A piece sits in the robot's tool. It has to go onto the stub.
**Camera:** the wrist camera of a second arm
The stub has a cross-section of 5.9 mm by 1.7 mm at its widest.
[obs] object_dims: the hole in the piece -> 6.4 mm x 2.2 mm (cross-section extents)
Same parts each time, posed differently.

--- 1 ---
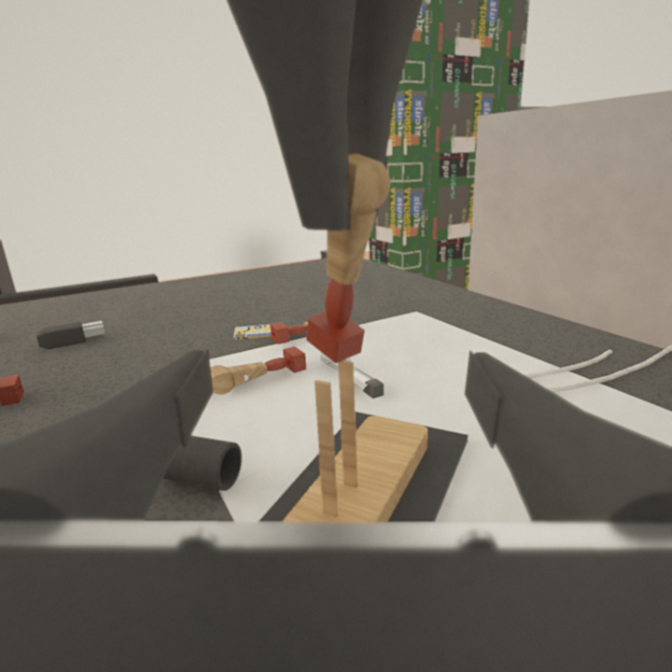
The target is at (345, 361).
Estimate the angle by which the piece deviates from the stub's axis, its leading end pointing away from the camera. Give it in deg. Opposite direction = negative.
13
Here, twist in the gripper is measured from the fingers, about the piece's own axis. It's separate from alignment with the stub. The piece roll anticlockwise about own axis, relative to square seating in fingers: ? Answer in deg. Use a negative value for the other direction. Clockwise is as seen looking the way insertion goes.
-22
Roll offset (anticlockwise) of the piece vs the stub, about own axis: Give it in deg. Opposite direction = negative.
-23
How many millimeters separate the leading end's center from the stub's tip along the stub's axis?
5.3 mm

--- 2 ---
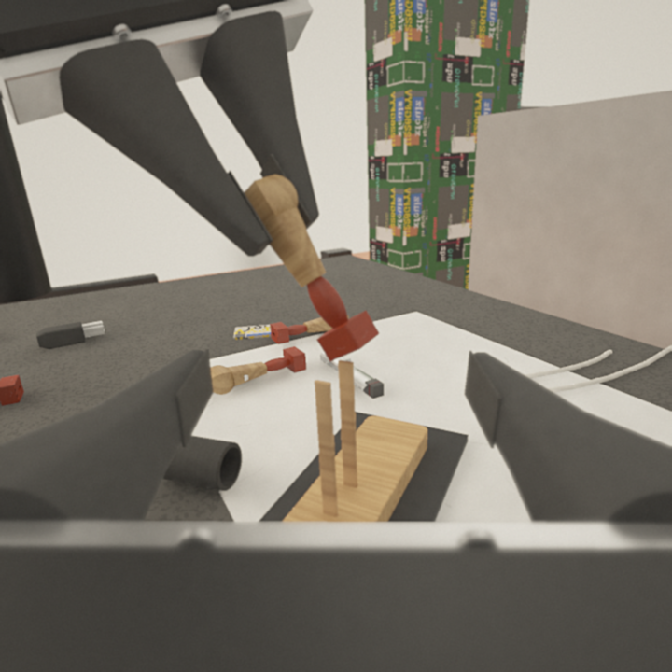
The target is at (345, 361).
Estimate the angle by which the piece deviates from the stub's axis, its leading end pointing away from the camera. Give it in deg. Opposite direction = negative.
-14
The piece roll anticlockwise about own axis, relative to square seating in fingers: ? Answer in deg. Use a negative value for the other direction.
16
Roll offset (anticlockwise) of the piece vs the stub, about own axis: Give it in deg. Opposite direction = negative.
-13
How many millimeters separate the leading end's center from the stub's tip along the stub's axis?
5.7 mm

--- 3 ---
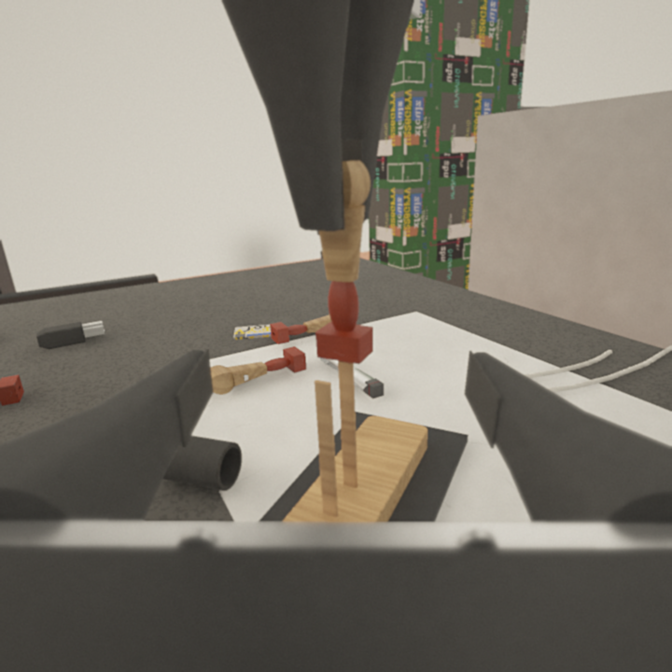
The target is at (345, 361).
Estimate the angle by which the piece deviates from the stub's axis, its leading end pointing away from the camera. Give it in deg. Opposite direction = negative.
0
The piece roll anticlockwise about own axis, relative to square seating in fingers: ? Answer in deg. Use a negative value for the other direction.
0
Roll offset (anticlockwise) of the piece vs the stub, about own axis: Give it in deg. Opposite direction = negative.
0
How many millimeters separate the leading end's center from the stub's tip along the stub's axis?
2.7 mm

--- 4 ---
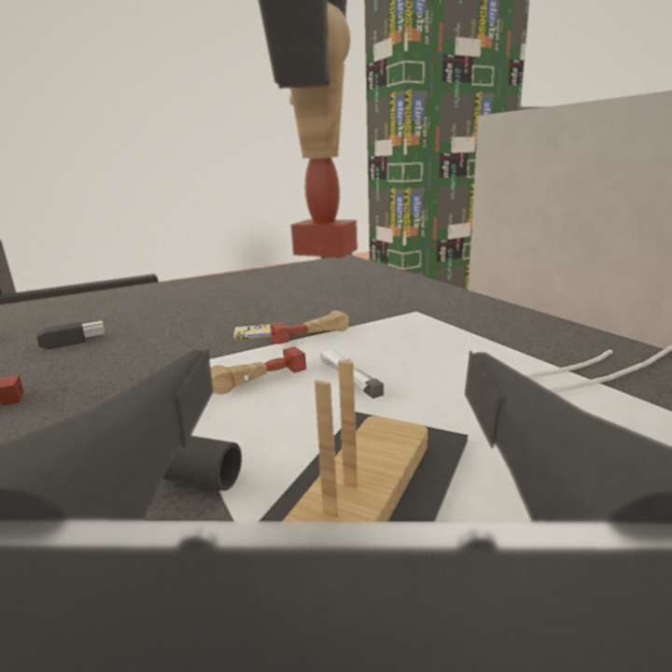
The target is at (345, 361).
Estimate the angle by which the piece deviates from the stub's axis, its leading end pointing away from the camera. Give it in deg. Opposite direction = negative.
1
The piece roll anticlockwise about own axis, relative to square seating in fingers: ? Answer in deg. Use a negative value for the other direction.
-15
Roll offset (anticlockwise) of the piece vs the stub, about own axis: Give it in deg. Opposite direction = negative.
2
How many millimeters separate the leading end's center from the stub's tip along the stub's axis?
39.7 mm

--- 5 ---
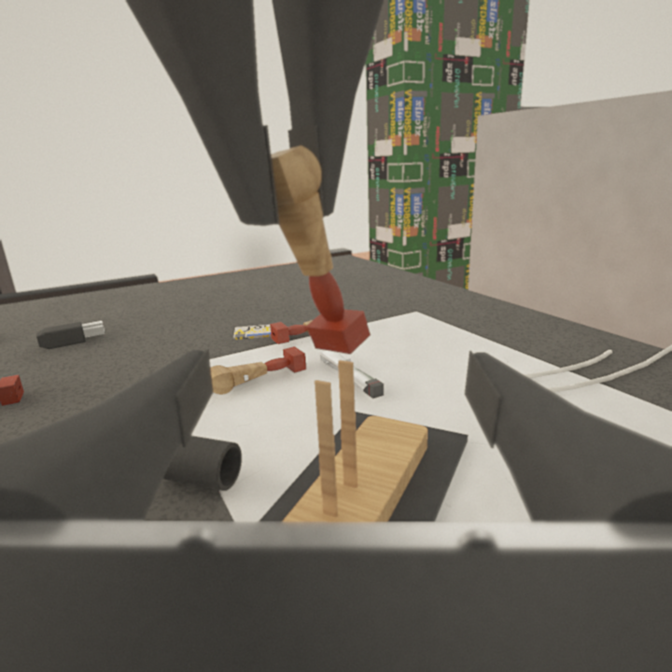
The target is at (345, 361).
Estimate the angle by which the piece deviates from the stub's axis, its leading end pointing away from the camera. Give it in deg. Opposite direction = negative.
8
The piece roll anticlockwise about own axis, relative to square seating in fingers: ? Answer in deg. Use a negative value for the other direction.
8
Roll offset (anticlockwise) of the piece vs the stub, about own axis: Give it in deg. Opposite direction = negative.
-14
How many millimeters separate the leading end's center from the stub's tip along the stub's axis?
8.1 mm

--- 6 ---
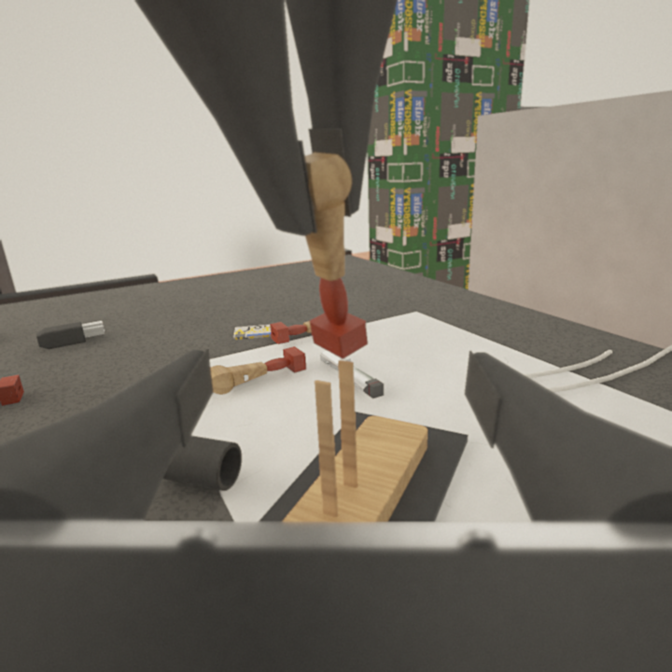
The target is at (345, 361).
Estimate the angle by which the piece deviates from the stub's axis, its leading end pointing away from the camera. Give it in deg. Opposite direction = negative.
11
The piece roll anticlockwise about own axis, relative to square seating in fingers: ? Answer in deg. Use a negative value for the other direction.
-6
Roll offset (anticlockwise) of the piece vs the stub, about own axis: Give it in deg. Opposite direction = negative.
-24
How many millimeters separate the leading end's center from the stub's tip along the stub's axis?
5.5 mm

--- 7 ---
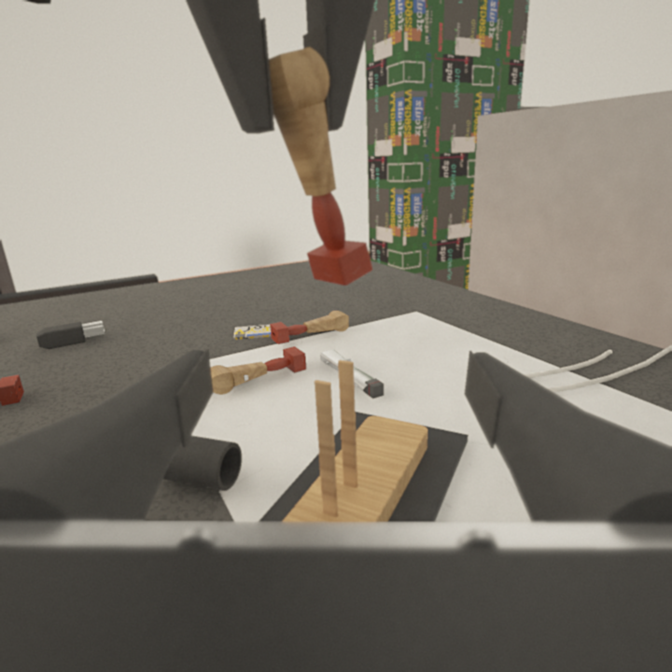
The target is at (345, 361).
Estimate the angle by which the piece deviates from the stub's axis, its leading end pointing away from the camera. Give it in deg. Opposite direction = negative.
8
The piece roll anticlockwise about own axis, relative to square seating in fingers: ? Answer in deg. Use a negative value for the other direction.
12
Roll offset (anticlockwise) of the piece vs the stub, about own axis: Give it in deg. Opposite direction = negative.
-24
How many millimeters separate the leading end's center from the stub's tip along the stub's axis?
31.2 mm

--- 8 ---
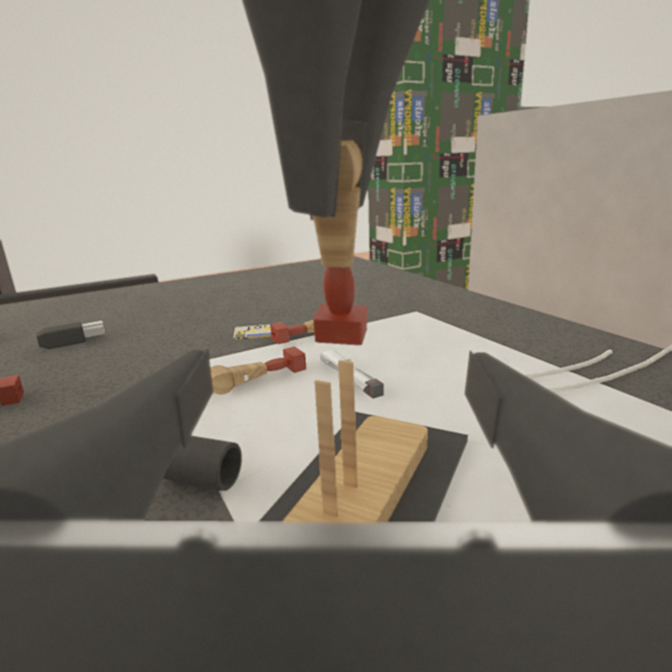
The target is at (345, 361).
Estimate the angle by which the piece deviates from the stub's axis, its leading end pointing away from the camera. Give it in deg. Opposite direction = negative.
9
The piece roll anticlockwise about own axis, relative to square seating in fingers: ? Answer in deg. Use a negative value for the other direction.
14
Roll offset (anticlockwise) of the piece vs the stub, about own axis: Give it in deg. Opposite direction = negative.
14
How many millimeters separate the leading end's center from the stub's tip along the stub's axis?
8.4 mm
